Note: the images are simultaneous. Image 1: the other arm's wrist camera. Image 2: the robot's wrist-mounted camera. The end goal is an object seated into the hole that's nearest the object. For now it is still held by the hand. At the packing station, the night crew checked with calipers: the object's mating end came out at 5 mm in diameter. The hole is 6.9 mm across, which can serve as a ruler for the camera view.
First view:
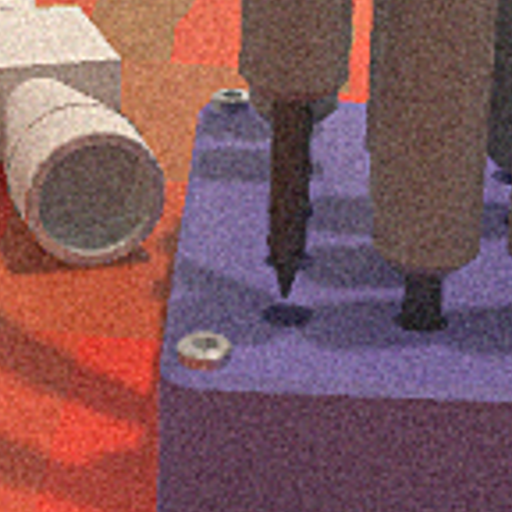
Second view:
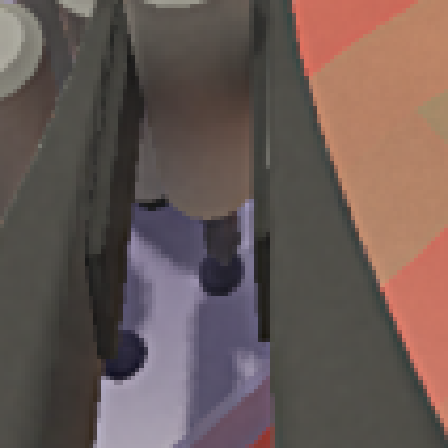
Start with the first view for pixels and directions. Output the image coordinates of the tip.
(284, 298)
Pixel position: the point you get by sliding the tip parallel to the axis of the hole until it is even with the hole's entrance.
(284, 318)
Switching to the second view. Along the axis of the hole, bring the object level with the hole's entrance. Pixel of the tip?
(227, 271)
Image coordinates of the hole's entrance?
(221, 272)
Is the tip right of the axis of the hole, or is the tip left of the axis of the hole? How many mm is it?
Right, 0.9 mm
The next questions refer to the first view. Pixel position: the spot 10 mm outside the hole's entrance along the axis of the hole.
(290, 243)
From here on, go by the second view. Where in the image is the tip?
(226, 263)
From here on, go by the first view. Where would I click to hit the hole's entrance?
(287, 315)
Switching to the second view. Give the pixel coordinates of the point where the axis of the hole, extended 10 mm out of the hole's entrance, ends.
(216, 243)
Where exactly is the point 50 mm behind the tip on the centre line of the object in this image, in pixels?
(201, 91)
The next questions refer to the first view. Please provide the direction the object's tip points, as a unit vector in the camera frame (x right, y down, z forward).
[-0.03, 0.95, 0.31]
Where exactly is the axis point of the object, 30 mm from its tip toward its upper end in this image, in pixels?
(294, 74)
